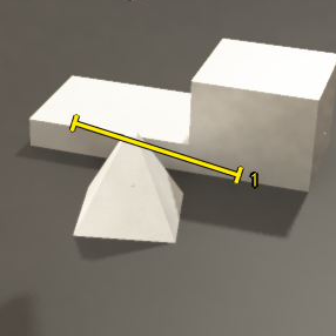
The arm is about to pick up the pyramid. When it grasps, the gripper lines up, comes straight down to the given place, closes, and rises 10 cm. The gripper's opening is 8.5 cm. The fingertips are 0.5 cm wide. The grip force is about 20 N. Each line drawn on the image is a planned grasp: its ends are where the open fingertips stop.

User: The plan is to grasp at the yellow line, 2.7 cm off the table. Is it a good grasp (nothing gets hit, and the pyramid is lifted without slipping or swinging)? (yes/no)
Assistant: no
